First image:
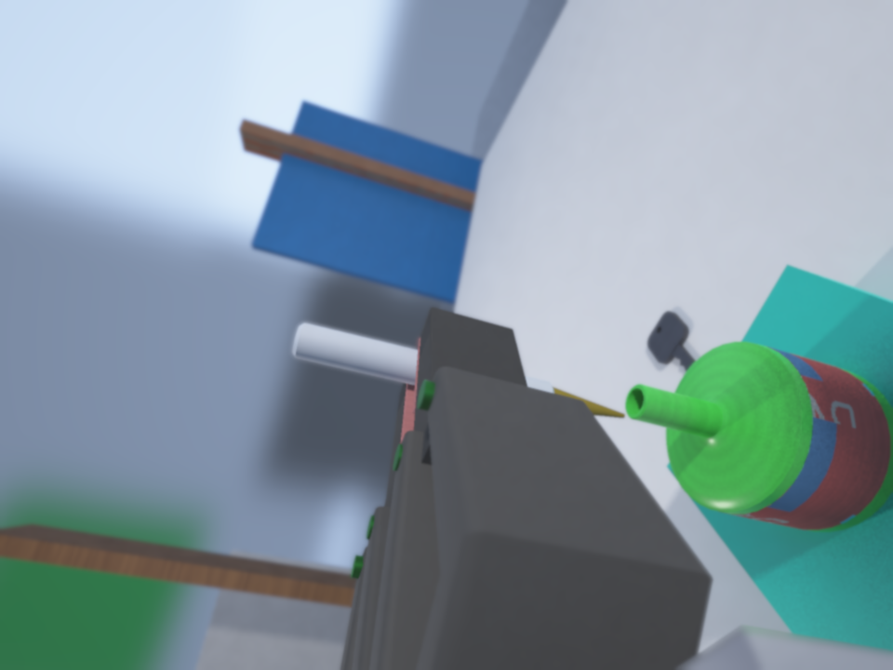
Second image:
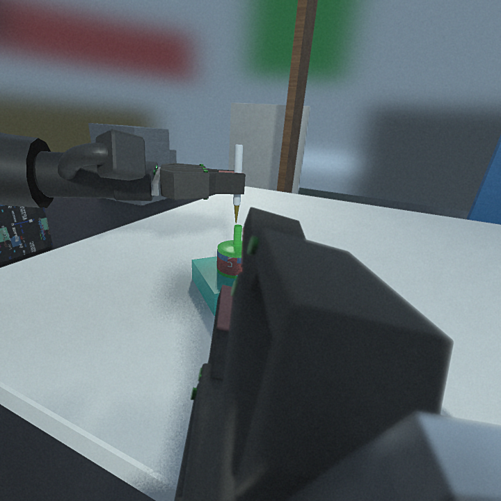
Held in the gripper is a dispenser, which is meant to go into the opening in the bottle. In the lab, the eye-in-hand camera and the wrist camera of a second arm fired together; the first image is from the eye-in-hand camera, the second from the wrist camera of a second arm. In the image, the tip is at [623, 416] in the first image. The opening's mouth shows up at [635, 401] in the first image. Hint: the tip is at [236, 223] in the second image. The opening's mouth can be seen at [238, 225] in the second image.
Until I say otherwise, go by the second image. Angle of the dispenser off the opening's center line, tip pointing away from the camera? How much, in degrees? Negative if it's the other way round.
0
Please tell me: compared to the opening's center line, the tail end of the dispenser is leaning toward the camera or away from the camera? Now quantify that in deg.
0 degrees
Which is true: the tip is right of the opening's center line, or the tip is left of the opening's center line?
Left
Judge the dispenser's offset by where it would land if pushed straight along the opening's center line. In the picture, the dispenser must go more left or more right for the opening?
More right
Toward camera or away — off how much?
3.8 mm away from the camera.
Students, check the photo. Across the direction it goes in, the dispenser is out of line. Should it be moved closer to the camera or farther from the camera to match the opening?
Closer
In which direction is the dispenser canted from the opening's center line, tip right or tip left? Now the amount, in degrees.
1 degree right
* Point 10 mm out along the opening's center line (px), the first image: [601, 392]
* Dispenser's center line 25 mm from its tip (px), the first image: [539, 396]
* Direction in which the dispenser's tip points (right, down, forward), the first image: [0.95, 0.24, 0.20]
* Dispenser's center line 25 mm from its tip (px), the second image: [236, 202]
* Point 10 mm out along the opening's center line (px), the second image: [238, 217]
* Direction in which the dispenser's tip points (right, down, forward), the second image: [-0.06, 0.91, 0.40]
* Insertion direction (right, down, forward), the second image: [-0.07, 0.91, 0.40]
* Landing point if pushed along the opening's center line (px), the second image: [235, 224]
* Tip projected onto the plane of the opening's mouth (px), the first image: [628, 417]
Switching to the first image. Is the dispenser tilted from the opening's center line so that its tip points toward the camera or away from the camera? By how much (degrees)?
1 degree away
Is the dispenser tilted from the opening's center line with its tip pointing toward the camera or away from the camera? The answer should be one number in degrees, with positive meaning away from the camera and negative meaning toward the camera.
1
